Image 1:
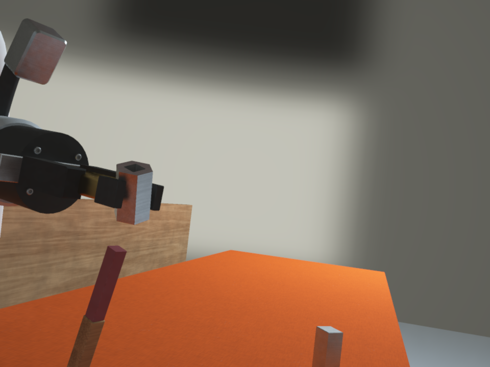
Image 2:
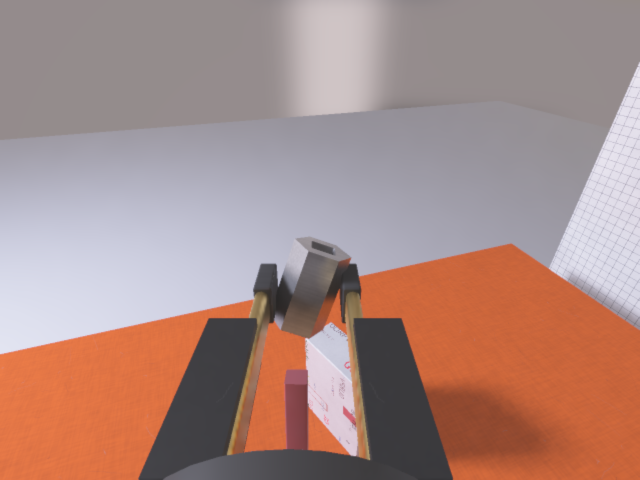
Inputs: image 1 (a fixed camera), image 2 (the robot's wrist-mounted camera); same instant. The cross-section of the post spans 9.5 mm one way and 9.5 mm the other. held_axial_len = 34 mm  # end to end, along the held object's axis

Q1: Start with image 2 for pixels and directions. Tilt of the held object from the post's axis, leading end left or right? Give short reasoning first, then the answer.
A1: Leading end at (296, 321)
30 mm back along its center line: (320, 257)
If it were straight, that would be at (295, 253)
The difference has a component of 24.9 px right
At about 2.54 px/mm, that's 24.9 / 2.54 = 9.8 mm
Its tail end leans asin(9.8 / 30) = 19° that way, so its leading end points left
=> left
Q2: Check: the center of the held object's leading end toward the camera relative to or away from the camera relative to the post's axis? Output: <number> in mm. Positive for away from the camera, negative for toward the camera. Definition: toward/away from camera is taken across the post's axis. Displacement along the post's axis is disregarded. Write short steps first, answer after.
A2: Image 2: leading end at (296, 321), post at (296, 376)
Image 1: leading end at (131, 216), post at (117, 248)
Let g be the gap along the axis, d the offset away from image 2's camera, and s the offset to the right in image 2
s ≈ 0.4 mm
In image 2 it looks 21.2 mm out along the axis: 0.79 g + 0.61 d = 21.2
In image 1 it looks 22.2 mm out along the axis: 0.94 g - 0.21 d - 0.25 s = 22.2
Solving: g = 24.4 mm, d = 3.1 mm
=> 3.1
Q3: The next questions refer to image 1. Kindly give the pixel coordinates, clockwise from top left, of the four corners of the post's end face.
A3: (107, 245), (118, 245), (127, 251), (116, 251)
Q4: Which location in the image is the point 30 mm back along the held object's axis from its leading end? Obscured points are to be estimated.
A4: (134, 173)
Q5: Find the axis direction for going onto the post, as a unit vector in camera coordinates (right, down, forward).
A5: [-0.34, 0.93, 0.12]
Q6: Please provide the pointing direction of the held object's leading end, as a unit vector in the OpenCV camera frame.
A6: [-0.15, 0.91, 0.39]
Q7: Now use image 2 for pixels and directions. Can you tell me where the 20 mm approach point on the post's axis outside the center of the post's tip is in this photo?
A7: (295, 335)
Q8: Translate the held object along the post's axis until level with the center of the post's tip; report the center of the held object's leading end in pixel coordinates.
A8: (297, 371)
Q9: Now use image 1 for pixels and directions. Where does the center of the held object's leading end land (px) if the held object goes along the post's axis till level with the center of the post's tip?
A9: (120, 250)
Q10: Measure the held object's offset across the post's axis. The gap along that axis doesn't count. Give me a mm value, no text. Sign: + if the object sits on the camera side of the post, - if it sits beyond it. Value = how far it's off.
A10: 2.4
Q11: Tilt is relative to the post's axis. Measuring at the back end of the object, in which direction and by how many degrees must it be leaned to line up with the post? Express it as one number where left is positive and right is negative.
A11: -13°
